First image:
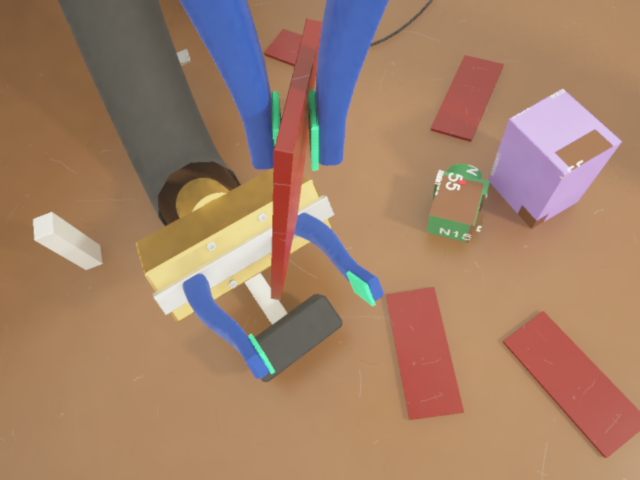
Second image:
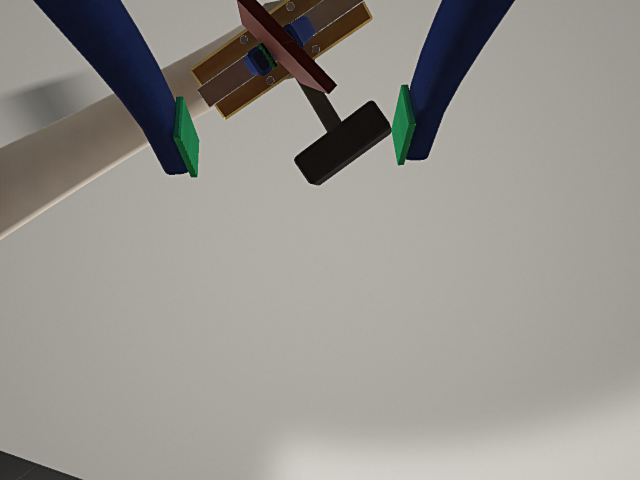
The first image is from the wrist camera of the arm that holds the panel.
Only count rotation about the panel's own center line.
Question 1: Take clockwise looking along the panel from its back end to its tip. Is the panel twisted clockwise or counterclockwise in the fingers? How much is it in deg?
13 degrees clockwise
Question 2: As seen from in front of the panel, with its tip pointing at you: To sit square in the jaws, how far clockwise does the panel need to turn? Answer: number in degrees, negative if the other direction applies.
13
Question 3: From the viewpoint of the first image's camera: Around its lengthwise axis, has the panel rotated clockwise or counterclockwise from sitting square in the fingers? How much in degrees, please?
13 degrees clockwise
